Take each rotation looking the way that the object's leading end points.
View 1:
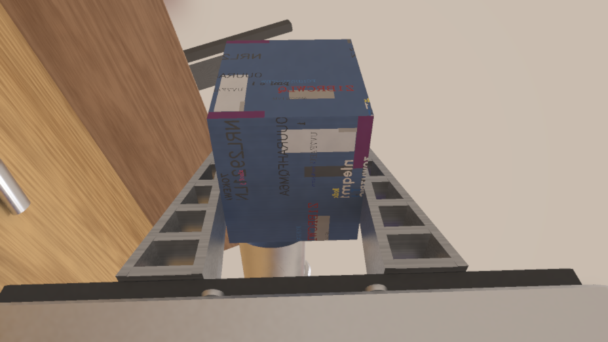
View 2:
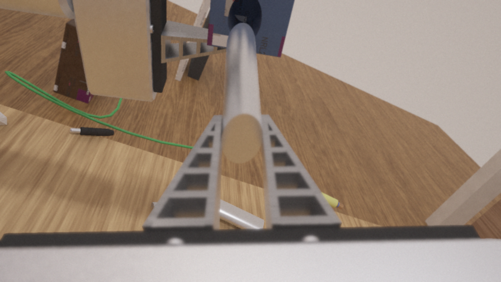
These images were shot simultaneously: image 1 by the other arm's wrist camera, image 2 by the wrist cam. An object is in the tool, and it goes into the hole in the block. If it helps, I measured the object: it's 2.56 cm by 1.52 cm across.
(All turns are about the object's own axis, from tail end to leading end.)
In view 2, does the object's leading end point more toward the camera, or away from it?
Away
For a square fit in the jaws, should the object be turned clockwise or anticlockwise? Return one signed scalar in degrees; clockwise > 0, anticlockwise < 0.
-7.5
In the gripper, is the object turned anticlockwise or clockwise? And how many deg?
Clockwise, 7.5 degrees
